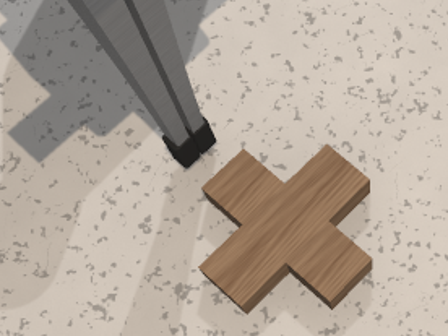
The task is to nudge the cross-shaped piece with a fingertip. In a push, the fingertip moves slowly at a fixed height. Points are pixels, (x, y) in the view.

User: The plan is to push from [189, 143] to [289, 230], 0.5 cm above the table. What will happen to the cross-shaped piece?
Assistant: It slides along with almost no turn.
